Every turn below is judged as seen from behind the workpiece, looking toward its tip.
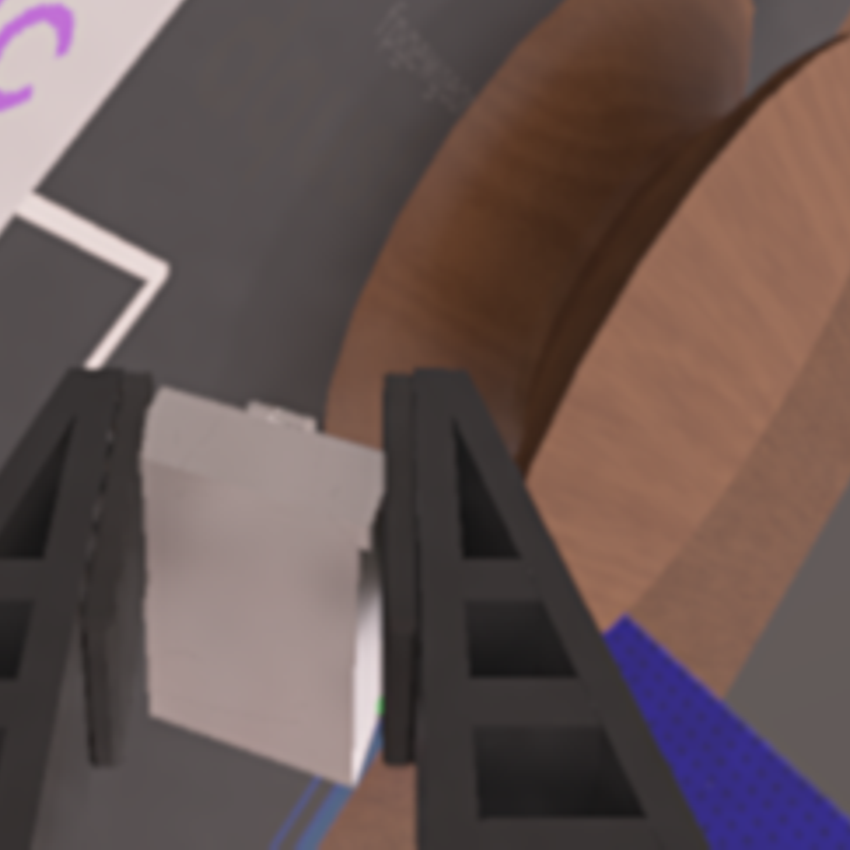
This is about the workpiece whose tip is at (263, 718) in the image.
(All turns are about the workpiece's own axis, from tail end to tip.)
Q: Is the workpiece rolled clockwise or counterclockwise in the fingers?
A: clockwise
